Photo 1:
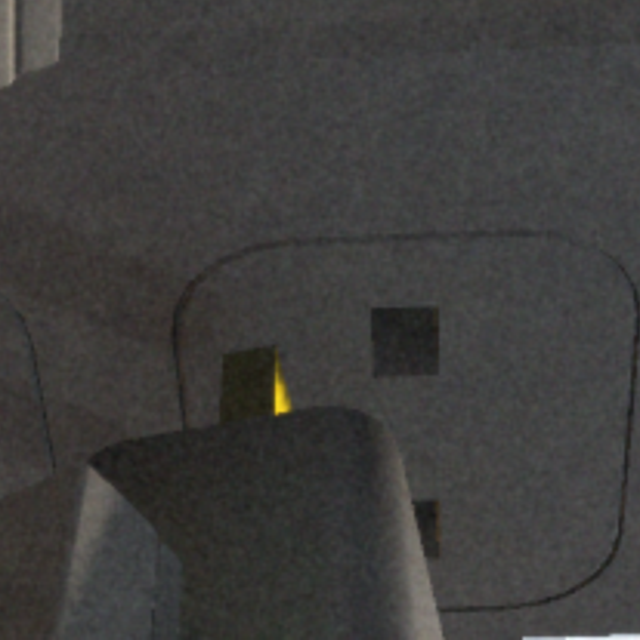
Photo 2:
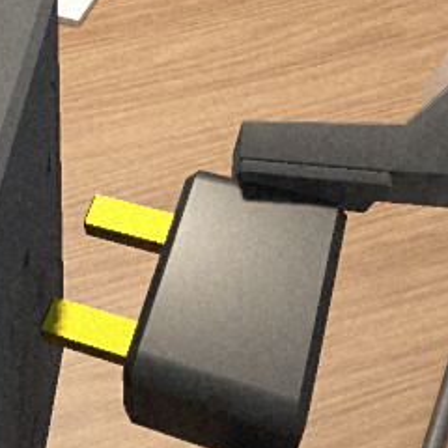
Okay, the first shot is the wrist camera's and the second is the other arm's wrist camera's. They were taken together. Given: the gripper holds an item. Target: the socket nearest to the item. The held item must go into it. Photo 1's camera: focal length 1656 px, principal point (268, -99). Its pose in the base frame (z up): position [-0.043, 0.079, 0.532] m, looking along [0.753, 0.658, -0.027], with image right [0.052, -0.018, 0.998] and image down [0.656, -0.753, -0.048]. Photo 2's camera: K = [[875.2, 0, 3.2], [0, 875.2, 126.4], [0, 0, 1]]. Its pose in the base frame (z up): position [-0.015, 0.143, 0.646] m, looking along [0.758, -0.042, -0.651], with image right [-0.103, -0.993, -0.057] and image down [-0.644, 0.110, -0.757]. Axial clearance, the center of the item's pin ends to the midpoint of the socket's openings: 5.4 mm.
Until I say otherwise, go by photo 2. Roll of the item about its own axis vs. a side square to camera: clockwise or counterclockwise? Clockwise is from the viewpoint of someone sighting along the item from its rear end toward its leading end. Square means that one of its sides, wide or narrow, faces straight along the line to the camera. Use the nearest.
Clockwise
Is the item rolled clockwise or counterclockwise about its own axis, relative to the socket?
Counterclockwise
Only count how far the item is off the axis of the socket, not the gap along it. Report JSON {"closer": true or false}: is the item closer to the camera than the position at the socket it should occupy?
{"closer": false}
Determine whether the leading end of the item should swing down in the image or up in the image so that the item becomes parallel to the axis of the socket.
Down
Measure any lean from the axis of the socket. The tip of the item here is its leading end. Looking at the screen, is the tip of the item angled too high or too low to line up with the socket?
Too high
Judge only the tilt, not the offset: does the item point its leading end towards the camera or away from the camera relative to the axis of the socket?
Away
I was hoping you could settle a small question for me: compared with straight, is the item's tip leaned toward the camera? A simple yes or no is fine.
No
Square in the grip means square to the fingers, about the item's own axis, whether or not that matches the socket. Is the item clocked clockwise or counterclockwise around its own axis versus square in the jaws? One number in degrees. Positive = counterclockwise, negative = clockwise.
-20.7
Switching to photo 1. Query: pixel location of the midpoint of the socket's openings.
(407, 440)
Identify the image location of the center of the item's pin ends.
(289, 497)
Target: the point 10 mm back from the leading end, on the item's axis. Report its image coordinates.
(290, 592)
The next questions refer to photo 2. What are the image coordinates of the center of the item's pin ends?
(68, 263)
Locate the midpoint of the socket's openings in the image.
(36, 221)
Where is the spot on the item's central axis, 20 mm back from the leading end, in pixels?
(182, 296)
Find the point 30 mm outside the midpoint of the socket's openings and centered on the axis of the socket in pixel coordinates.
(219, 241)
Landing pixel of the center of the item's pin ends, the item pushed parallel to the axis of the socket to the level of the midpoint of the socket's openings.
(37, 260)
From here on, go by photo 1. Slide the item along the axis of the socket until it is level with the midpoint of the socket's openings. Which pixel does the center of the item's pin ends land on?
(288, 441)
